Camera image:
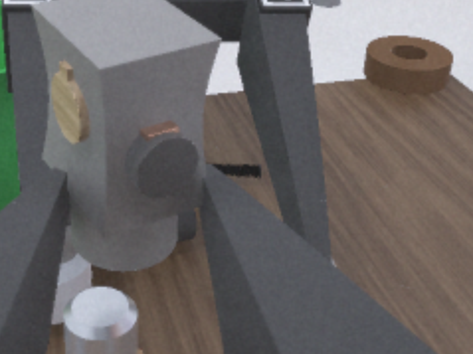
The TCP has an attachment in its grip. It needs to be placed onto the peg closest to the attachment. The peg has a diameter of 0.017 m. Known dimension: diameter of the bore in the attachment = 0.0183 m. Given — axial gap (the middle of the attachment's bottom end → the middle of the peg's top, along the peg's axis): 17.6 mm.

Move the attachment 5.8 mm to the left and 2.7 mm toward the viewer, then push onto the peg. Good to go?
Yes. It's already straight, so go ahead.

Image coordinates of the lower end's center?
(124, 236)

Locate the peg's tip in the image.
(100, 306)

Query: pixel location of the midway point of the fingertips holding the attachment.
(133, 179)

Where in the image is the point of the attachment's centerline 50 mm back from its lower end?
(121, 29)

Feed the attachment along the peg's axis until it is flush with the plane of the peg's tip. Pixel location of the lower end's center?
(125, 297)
